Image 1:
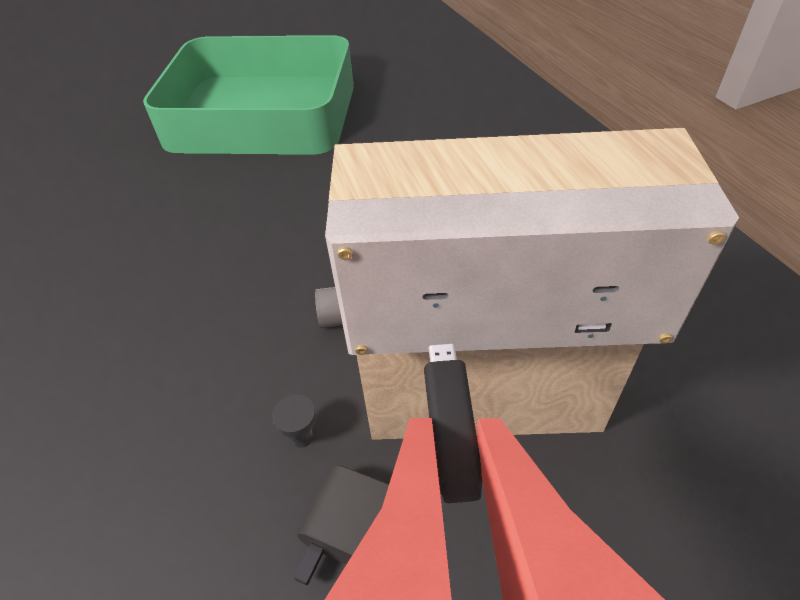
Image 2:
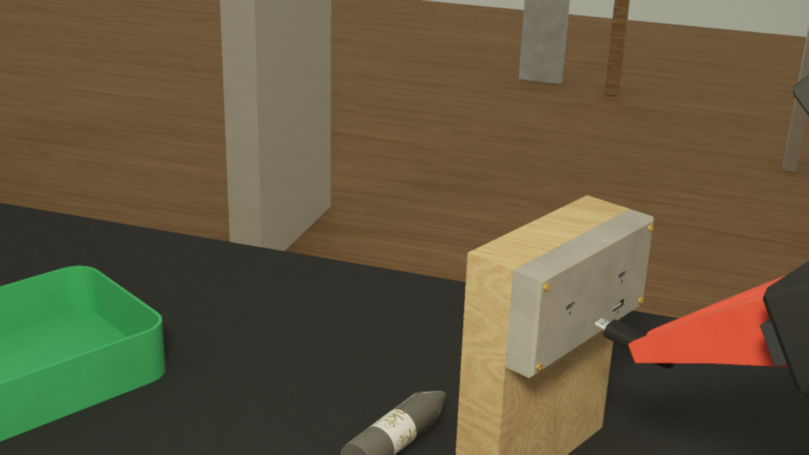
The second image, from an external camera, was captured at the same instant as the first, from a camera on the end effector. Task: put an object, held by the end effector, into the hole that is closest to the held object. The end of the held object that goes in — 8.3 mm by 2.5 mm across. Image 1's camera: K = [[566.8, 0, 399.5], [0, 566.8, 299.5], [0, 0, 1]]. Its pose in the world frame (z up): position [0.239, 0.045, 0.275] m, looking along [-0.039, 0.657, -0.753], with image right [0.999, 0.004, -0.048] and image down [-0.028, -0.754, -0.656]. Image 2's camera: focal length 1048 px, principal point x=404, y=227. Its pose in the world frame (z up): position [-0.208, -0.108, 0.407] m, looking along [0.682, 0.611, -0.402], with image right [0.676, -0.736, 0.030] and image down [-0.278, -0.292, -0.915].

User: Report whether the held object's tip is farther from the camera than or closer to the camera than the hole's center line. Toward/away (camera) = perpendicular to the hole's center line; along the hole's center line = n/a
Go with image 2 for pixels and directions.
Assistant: farther
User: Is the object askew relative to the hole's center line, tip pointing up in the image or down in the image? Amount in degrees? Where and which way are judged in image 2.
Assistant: up, 6°
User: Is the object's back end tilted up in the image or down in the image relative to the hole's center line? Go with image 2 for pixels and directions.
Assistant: down
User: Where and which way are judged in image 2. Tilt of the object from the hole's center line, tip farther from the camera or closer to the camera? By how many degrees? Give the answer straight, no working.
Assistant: closer, 8°
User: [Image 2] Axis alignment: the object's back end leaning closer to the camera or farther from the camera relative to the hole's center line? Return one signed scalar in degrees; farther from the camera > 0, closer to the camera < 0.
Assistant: +8
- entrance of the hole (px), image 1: x=435, y=296
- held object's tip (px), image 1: x=441, y=345
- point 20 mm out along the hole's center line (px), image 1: x=439, y=344
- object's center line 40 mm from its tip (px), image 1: x=459, y=473
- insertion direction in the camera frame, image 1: [-0.01, -0.75, 0.66]
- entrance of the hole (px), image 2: x=570, y=306
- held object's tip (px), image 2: x=597, y=321
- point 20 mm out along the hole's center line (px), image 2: x=600, y=318
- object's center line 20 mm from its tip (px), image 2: x=629, y=338
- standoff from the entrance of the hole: 0.0179 m
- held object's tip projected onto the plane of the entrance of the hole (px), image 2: x=570, y=310
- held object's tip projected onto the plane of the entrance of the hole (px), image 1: x=438, y=302
